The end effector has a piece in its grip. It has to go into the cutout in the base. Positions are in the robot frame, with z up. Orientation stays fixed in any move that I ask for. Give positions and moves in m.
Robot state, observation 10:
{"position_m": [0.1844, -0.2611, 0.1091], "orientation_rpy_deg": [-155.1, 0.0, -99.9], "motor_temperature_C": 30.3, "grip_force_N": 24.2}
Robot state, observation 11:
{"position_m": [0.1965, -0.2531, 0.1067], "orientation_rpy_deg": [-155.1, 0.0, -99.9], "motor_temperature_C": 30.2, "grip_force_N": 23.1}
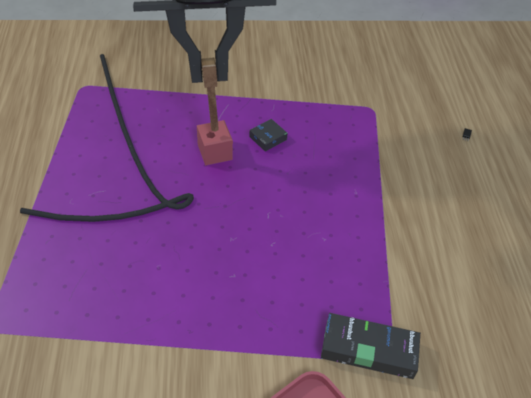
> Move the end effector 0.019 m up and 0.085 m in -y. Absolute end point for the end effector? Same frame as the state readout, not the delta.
[0.1965, -0.3381, 0.1257]
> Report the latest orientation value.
[-155.1, 0.0, -99.9]
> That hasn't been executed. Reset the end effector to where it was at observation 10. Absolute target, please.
[0.1844, -0.2611, 0.1091]
